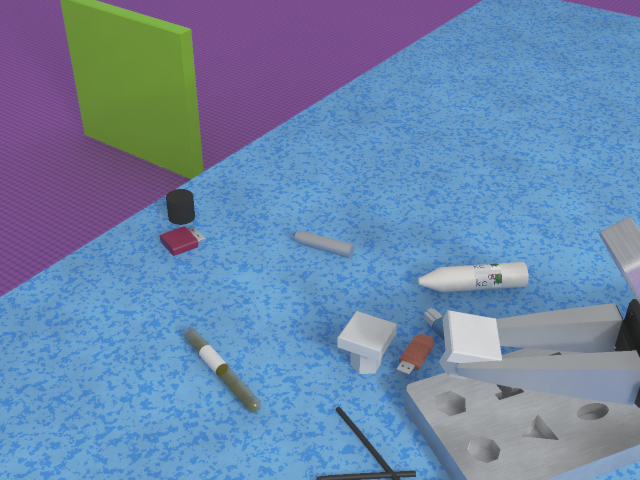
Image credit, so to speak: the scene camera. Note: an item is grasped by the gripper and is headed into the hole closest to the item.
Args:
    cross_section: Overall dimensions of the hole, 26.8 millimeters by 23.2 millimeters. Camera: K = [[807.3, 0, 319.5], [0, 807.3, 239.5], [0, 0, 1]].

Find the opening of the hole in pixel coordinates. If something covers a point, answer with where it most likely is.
[450, 403]
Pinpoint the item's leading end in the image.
[454, 365]
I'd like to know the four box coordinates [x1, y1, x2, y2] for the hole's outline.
[435, 391, 465, 415]
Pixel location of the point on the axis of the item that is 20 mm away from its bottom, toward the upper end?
[464, 350]
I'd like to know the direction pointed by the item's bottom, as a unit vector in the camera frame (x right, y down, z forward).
[-0.24, 0.66, 0.71]
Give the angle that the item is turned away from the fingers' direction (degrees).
77
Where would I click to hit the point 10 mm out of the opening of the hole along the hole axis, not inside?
[451, 394]
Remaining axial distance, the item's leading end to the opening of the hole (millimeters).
40.6 mm
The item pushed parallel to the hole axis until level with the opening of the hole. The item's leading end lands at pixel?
[449, 403]
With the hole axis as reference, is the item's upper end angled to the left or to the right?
right
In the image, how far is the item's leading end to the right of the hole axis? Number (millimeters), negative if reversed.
-0.8
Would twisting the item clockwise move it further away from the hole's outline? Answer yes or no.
Yes
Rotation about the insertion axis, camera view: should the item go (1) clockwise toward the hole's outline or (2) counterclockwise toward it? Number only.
2
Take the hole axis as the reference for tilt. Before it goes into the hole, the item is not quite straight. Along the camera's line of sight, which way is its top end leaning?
Toward the camera
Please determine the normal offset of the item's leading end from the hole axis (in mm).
1.0
